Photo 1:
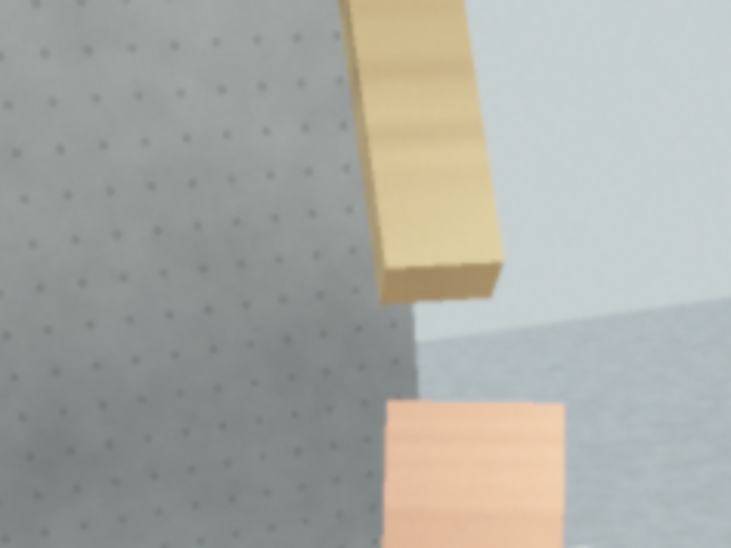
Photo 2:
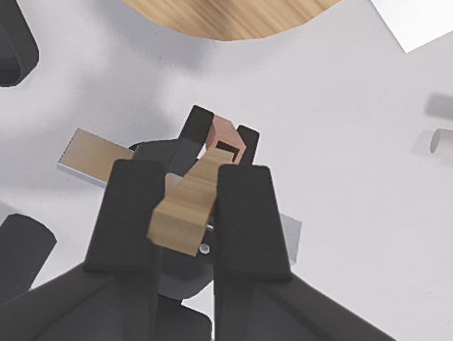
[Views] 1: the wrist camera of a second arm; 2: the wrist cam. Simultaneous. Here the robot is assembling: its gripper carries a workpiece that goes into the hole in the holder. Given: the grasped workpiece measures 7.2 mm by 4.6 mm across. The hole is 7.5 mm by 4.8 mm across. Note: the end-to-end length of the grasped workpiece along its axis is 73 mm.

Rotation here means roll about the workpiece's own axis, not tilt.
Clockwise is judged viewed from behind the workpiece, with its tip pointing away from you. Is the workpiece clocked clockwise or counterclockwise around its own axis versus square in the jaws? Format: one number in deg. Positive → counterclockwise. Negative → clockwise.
-12
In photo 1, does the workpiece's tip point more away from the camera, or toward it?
toward
